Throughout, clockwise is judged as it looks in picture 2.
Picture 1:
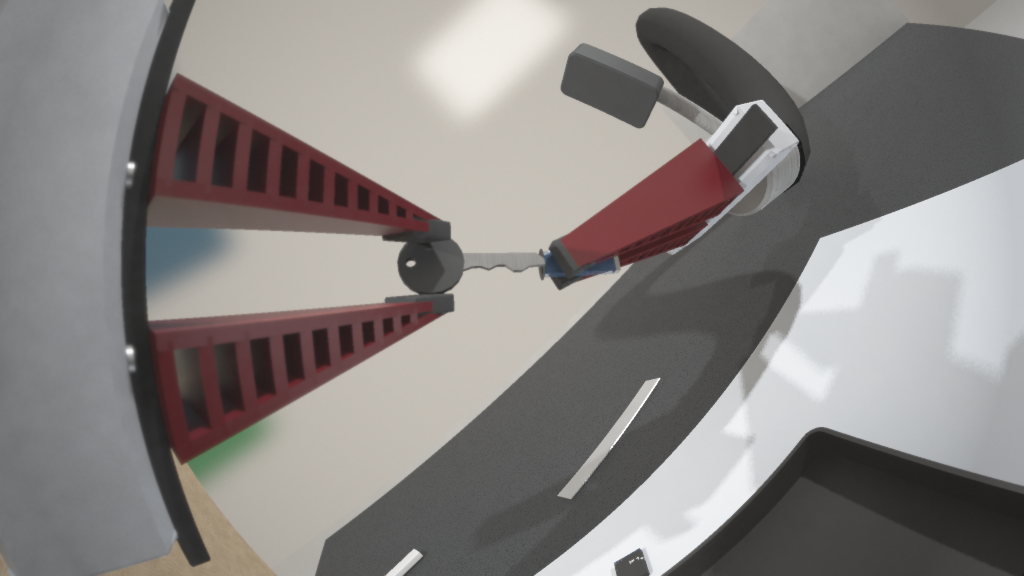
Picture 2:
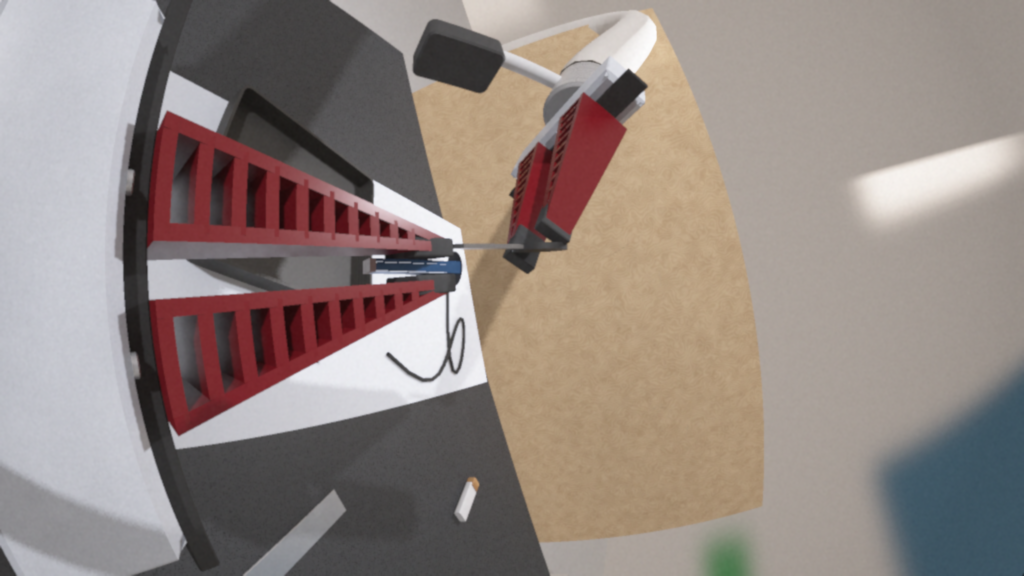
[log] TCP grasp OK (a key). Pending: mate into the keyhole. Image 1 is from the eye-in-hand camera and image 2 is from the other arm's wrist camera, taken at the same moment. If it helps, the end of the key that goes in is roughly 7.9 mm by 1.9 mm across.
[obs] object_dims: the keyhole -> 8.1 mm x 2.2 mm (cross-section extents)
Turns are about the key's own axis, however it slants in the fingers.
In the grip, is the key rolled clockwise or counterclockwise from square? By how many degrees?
clockwise, 24 degrees
